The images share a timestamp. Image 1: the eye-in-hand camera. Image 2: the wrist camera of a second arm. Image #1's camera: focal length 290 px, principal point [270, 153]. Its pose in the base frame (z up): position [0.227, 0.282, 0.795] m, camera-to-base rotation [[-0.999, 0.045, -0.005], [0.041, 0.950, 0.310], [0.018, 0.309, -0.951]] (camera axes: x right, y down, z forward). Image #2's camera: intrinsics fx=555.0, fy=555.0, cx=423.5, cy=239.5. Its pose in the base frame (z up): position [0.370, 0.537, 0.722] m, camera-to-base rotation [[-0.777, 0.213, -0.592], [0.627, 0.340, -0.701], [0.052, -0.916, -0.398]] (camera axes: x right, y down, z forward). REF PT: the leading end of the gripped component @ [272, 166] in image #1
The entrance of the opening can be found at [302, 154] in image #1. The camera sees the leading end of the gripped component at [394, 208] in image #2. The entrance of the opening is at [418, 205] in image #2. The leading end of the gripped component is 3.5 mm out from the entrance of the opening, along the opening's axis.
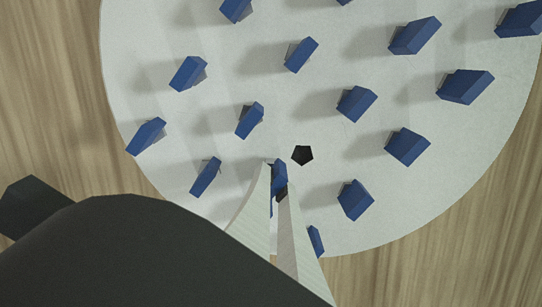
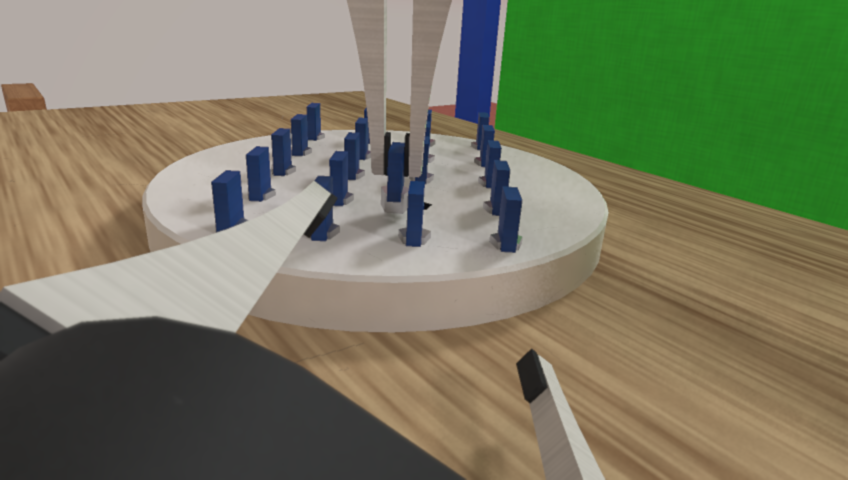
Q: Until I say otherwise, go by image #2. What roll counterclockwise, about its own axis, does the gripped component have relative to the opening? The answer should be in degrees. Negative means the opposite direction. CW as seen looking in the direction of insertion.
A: -1

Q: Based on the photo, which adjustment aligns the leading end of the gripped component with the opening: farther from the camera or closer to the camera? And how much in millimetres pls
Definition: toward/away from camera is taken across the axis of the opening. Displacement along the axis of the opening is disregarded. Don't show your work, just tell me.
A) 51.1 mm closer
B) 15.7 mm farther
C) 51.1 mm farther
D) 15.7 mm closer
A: B

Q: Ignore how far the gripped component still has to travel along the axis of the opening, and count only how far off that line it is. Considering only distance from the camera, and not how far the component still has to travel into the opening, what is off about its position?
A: It is too close to the camera

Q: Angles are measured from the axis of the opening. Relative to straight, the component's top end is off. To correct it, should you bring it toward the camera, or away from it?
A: away
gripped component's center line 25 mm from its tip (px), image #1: [273, 185]
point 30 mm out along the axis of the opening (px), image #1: [309, 173]
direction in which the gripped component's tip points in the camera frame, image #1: [0.00, -0.34, 0.94]
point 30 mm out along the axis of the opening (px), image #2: [421, 145]
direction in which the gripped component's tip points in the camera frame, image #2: [-0.06, 0.90, 0.43]
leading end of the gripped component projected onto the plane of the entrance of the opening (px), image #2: [394, 215]
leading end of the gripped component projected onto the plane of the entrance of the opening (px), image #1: [272, 164]
